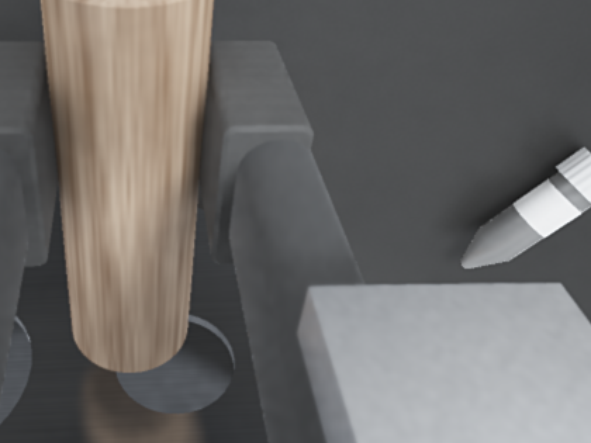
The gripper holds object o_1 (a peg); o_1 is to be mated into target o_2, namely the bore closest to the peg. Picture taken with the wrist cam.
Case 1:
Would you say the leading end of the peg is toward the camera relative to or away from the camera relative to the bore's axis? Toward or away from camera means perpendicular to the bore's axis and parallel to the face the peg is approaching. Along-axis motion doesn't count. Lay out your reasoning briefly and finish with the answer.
Tip at x=130, y=329, bore at x=174, y=359
Gap along the axis ≈ 8.0 mm
Pushed straight in, it lands at x=132, y=356
Its miss has a component of 5.1 px away from the camera
Scale that way ≈ 4.45 px/mm
Offset = 5.1 / 4.45 = 1.1 mm
Answer: away
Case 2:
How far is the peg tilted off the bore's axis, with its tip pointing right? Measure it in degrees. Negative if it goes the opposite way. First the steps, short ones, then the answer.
Tip at x=130, y=329
50 mm back along its center line: x=128, y=89
If it were straight, that would be at x=109, y=85
The difference has a component of 18.6 px right
At about 7.49 px/mm, that's 18.6 / 7.49 = 2.5 mm
Its back end leans asin(2.5 / 50) = 3° that way, so its tip points left
Answer: -3
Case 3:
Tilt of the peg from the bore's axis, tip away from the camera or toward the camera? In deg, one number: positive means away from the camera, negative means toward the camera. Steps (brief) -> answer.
Tip at x=130, y=329
50 mm back along its center line: x=128, y=89
If it were straight, that would be at x=109, y=85
The difference has a component of 4.5 px toward the camera
At about 3.62 px/mm, that's 4.5 / 3.62 = 1.2 mm
Its back end leans asin(1.2 / 50) = 1° that way, so its tip points away from the camera
Answer: +1
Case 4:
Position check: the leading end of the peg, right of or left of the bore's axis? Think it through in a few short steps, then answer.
Tip at x=130, y=329, bore at x=174, y=359
Gap along the axis ≈ 8.0 mm
Pushed straight in, it lands at x=132, y=356
Its miss has a component of 41.7 px left
Scale that way ≈ 5.31 px/mm
Offset = 41.7 / 5.31 = 7.9 mm
Answer: left
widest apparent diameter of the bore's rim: 119 px
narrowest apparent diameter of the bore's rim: 100 px
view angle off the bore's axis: 37°
